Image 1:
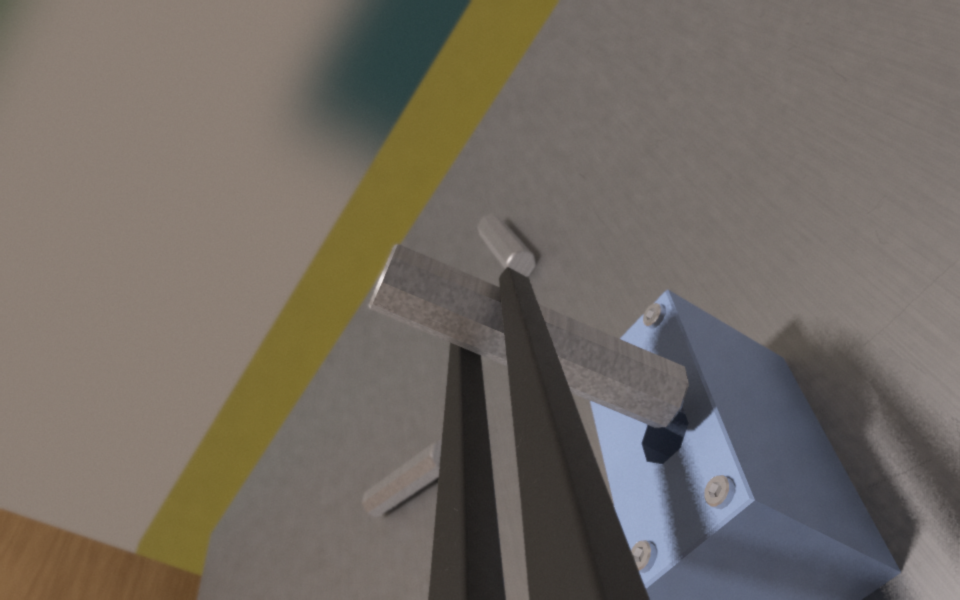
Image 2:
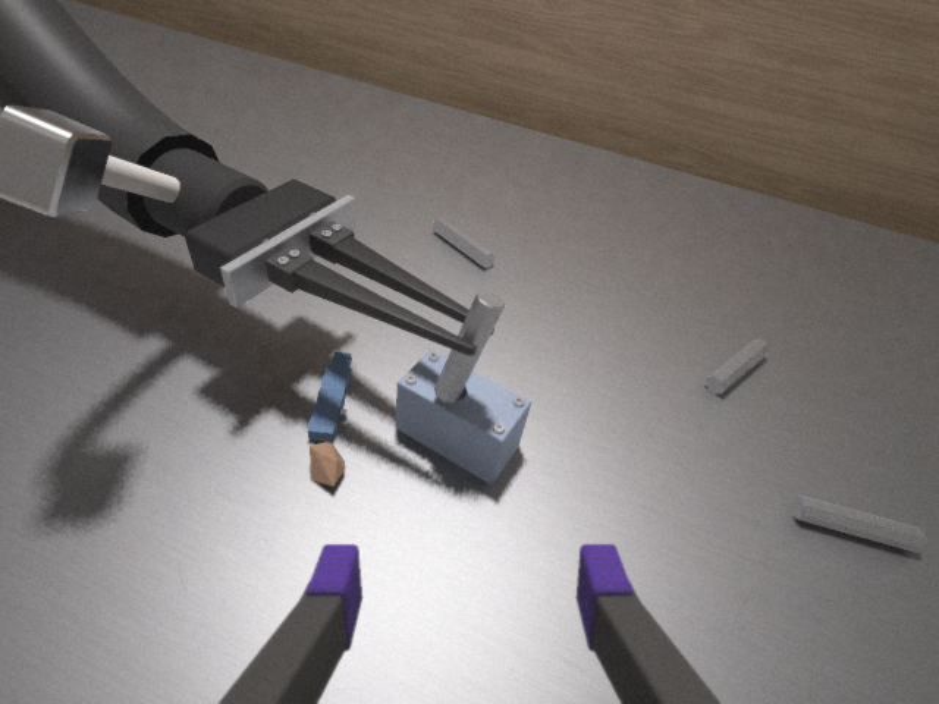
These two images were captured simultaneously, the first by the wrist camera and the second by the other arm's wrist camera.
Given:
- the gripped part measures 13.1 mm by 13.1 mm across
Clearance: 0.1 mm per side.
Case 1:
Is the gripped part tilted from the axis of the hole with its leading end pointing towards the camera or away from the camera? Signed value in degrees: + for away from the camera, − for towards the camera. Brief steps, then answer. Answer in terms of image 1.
If it were straight, the gripped part would be seen about 54° from end-on
It's seen about 68° from end-on
Its rear end leans 68 - 54 = 14° away from the camera, so its leading end points towards the camera
So: -14
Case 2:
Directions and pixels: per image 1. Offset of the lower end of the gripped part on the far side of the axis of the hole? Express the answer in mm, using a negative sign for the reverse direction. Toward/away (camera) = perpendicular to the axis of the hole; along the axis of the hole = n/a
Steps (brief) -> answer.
Image 1: leading end at [672, 398], hole at [664, 433]
Image 2: leading end at [446, 393], hole at [454, 390]
Let g be the gap along the axis, d the offset away from image 1's camera, and s the offset downward in image 1
s ≈ -7.3 mm
In image 1 it looks 1.6 mm out along the axis: 0.81 g + 0.59 d + 0.01 s = 1.6
In image 2 it looks -4.2 mm across the axis (right is positive): 1.0 d - 0.06 s = -4.2
Solving: g = 5.4 mm, d = -4.6 mm
So: -4.6
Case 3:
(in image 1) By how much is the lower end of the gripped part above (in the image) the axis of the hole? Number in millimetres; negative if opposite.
7.3
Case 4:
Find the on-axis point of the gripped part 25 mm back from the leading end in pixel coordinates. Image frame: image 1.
[563, 352]
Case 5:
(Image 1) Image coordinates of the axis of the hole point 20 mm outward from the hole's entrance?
[591, 396]
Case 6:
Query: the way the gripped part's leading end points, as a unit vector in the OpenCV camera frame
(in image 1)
[0.91, 0.39, 0.12]
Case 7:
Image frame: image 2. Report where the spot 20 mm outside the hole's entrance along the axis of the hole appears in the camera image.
[458, 365]
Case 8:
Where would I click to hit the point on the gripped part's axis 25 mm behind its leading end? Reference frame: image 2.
[462, 360]
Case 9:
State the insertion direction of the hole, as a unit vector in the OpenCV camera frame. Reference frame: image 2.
[-0.11, 0.70, 0.70]
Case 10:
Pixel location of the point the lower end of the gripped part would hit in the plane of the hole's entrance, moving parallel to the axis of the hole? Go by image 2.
[445, 400]
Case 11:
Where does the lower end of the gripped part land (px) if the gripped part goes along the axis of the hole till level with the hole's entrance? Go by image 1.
[692, 408]
